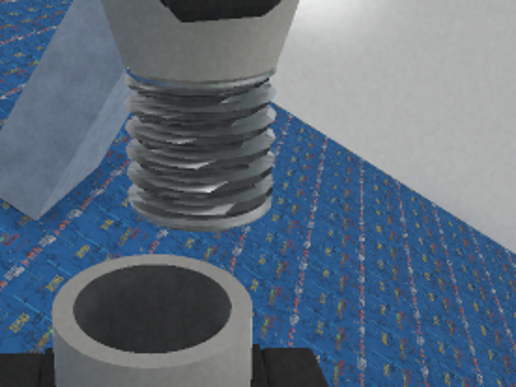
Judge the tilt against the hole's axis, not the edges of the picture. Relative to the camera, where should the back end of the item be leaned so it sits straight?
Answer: Toward the camera
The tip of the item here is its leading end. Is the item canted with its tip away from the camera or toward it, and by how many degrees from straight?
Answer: Tip toward the camera, 4°
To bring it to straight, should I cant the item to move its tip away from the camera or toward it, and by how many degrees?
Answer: Tip away from the camera, 4°
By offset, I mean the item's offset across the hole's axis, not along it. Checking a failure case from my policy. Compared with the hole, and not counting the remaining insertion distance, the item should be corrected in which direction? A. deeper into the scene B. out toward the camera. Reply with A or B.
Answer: B
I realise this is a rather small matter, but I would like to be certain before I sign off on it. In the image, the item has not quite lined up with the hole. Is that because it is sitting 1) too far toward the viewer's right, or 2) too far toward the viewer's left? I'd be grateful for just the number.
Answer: 1
